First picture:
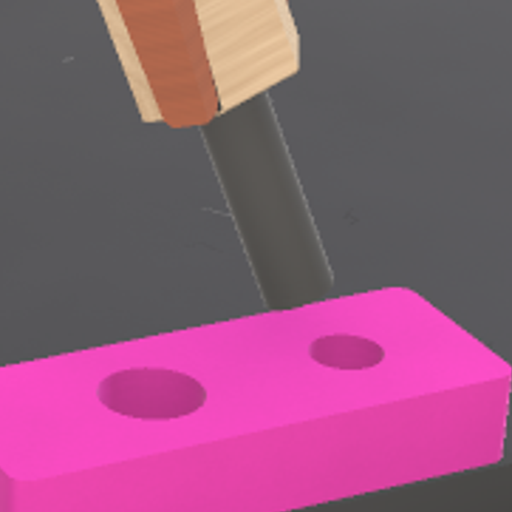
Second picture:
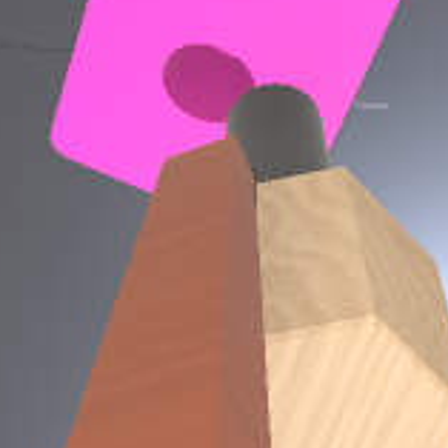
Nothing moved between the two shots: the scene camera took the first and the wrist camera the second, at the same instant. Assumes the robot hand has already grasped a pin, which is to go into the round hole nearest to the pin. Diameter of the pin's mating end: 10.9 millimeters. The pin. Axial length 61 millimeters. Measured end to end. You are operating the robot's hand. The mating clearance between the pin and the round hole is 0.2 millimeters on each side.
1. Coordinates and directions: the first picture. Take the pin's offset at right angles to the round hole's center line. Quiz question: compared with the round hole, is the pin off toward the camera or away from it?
Away from it
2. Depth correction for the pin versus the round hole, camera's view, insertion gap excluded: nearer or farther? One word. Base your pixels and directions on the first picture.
nearer
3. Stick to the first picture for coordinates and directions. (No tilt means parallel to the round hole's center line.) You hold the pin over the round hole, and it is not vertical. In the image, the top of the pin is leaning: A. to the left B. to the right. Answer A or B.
A
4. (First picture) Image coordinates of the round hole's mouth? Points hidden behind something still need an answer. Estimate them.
[346, 352]
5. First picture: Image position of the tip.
[299, 291]
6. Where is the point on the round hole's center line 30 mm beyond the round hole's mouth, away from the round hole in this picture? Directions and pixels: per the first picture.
[363, 162]
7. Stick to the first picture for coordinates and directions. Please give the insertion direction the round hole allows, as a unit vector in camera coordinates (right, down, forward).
[-0.01, 0.84, 0.54]
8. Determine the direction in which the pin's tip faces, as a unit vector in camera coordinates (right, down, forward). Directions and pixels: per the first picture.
[0.37, 0.81, 0.45]
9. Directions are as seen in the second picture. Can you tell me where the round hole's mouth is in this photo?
[208, 84]
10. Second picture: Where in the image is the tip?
[274, 128]
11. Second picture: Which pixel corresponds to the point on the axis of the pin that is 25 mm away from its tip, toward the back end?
[288, 235]
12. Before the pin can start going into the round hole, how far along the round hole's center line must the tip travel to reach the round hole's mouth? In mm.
6.4 mm
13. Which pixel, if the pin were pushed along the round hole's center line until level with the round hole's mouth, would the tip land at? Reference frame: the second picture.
[288, 93]
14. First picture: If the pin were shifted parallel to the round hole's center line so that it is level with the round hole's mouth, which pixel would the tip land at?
[296, 330]
